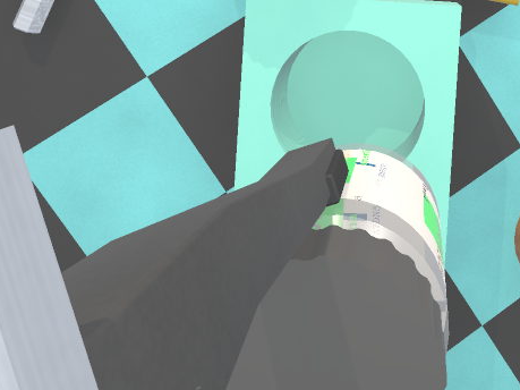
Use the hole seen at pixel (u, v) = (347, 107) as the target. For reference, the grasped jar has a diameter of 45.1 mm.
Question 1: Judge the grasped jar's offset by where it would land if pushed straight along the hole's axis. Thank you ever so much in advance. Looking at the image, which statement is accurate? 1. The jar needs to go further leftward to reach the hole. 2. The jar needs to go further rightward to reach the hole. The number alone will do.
1
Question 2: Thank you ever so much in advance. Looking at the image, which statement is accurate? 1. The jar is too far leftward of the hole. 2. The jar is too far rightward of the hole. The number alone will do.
2
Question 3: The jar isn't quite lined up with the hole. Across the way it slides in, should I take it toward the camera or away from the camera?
toward
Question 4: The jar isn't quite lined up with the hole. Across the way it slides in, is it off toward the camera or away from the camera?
away
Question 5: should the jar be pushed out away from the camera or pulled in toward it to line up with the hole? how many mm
pulled in toward the camera, 19 mm
